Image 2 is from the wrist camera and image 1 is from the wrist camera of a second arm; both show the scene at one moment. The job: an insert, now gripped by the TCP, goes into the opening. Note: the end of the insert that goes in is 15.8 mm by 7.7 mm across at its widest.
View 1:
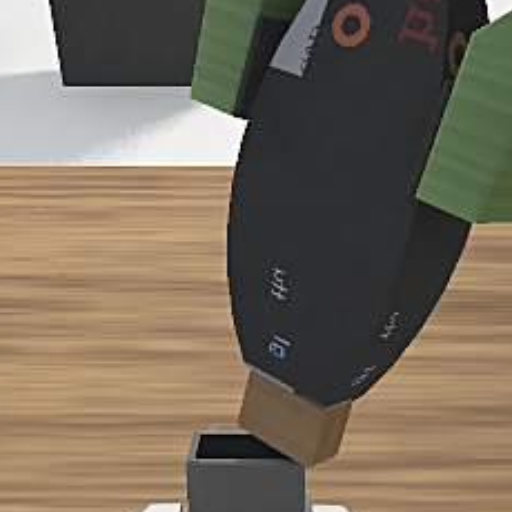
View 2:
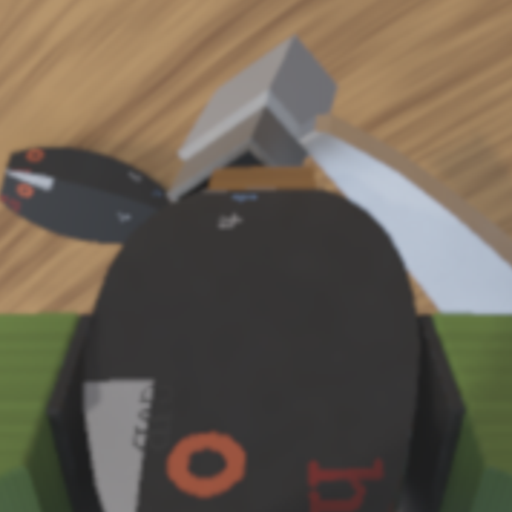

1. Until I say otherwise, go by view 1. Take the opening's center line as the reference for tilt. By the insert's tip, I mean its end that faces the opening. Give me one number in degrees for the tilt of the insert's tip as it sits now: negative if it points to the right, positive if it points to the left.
+14°
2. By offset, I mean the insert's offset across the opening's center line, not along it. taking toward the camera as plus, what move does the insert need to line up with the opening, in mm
-2.2 mm
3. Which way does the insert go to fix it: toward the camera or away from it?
Away from the camera, 2.2 mm.
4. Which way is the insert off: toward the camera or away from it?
Toward the camera, 2.2 mm.
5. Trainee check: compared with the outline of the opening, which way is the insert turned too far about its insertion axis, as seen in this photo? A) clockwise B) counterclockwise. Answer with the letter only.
A
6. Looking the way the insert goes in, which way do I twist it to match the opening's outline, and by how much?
Counterclockwise, 38°
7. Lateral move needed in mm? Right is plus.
-6.6 mm
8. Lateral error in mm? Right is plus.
6.6 mm
